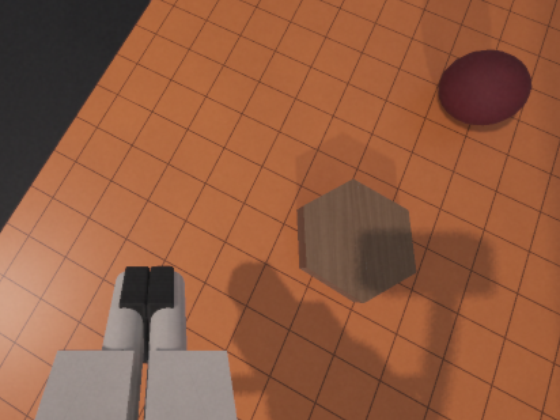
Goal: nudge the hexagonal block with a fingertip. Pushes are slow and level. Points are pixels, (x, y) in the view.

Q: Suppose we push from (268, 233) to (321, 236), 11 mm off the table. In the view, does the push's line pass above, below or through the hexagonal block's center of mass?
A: Through it

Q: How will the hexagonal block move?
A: It slides along with almost no turn.
